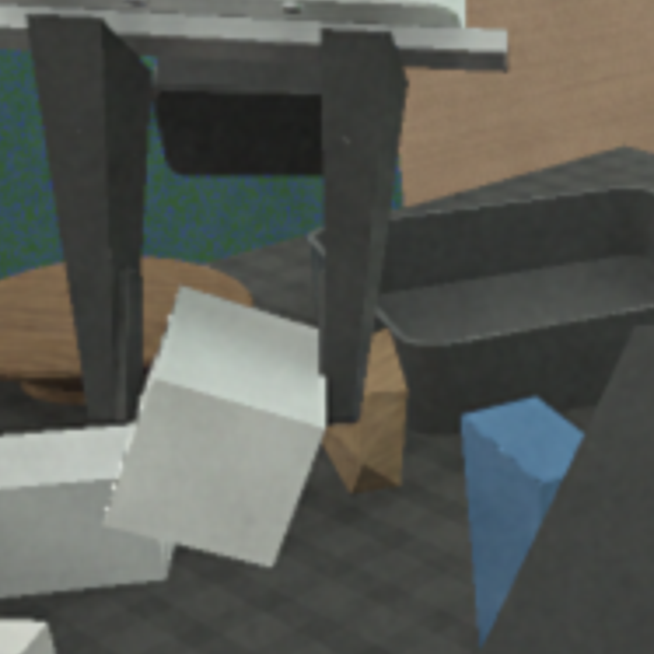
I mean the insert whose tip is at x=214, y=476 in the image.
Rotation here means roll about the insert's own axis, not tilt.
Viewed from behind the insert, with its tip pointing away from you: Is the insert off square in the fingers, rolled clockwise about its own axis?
No
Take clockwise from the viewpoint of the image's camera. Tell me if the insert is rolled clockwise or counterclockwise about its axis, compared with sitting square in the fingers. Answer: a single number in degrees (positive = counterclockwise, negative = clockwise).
-21.6
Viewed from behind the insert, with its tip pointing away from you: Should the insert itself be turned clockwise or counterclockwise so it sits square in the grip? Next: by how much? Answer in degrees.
21.6 degrees clockwise
